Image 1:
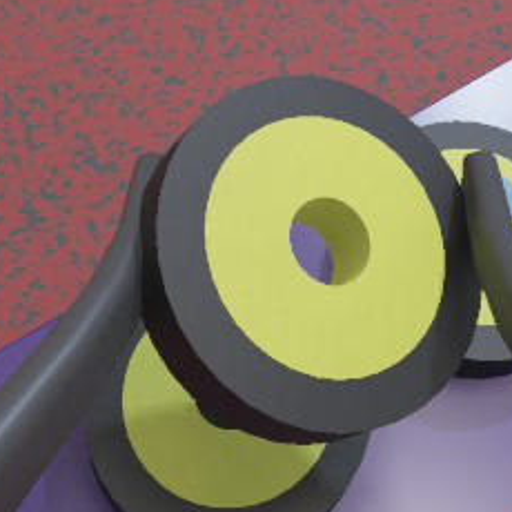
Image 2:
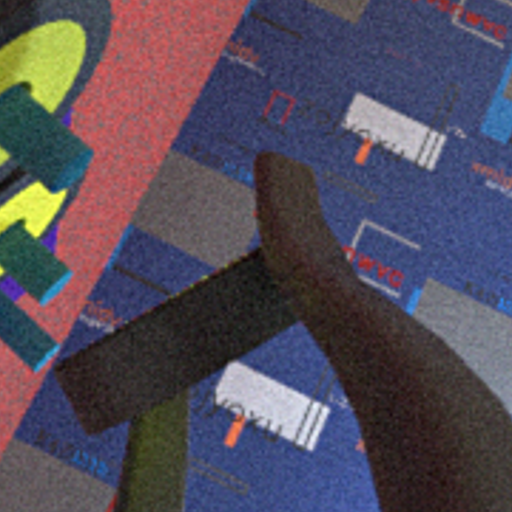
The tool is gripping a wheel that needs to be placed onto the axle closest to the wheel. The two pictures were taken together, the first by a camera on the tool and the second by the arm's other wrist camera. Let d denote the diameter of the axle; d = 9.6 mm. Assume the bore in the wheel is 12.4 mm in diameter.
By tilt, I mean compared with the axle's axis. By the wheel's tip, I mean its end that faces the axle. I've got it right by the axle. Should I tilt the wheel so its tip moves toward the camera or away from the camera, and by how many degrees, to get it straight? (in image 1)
Tip toward the camera, 2°

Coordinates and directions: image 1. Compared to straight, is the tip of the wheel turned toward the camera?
No

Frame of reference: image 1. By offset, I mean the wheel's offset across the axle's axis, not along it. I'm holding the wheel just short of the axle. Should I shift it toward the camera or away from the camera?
I should shift it toward the camera.

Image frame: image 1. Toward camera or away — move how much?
8 mm toward the camera.

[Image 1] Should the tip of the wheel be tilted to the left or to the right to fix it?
The tip should be tilted to the right.

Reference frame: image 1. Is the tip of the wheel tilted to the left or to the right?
The tip is tilted to the left.

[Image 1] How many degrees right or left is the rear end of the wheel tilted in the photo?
19° right.

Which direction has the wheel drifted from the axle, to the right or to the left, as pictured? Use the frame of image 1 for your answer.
It has drifted to the right.

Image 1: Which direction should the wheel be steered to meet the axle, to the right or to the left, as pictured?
It should be steered to the left.

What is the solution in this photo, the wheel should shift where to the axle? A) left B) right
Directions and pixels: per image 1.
A
